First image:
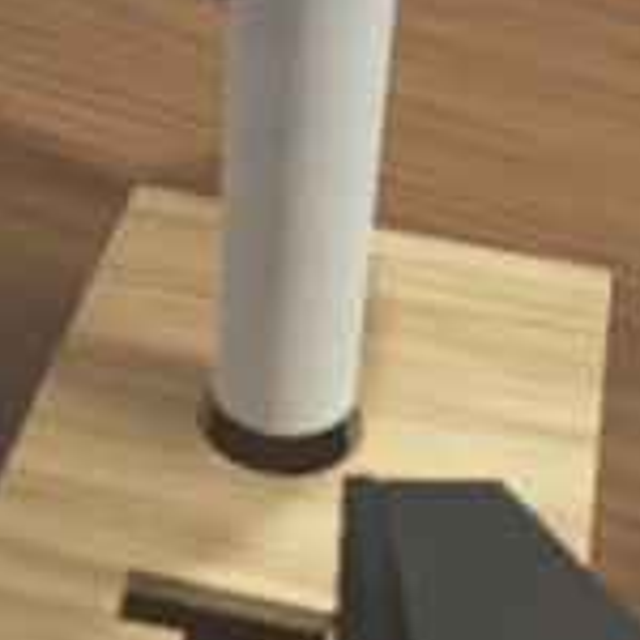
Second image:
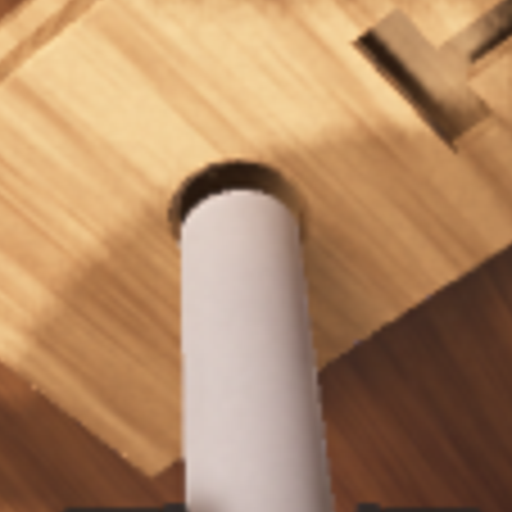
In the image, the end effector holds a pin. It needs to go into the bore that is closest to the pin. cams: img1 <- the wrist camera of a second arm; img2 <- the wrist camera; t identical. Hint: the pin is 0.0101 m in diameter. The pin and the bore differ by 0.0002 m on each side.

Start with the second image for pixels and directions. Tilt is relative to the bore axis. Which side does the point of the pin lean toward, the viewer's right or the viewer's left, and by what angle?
The viewer's left, 3.4°

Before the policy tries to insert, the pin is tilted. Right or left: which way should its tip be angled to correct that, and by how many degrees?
Right, 3.4 degrees

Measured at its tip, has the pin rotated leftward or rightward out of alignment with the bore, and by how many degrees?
Leftward, 3.4°
